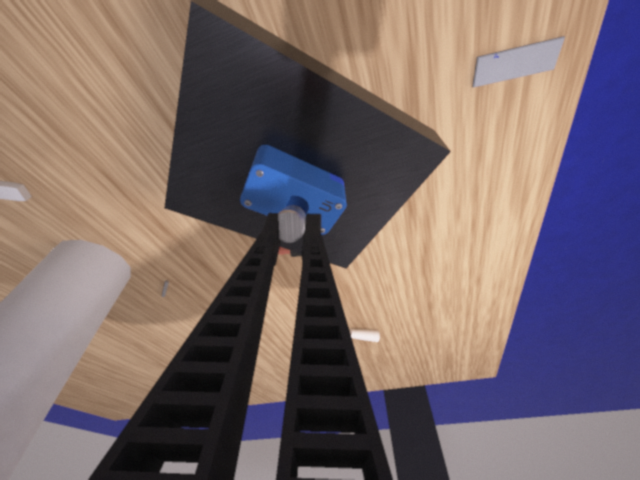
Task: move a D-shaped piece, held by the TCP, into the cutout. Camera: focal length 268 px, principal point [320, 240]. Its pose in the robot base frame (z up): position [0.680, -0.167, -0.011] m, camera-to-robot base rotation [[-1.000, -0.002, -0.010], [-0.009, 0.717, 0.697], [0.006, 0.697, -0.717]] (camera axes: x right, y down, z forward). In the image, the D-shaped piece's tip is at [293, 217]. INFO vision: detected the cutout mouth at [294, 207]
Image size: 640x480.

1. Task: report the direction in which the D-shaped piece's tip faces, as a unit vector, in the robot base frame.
[0.03, 0.55, -0.83]

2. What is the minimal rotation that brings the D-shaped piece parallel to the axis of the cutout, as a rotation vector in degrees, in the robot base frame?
[-33, 2, 0]

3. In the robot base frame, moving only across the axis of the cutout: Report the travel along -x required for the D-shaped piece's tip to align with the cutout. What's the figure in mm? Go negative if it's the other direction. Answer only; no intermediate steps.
0.5

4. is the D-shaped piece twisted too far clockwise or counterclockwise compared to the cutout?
counterclockwise

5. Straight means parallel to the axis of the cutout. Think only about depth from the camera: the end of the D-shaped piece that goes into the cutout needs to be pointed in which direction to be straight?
Toward the camera

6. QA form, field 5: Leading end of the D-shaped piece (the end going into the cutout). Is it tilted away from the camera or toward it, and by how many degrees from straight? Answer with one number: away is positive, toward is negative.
33°
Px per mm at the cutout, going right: 1.5
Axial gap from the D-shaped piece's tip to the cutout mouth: 11.7 mm
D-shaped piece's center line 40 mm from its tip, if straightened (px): [287, 266]
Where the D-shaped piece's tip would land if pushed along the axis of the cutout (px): [294, 206]
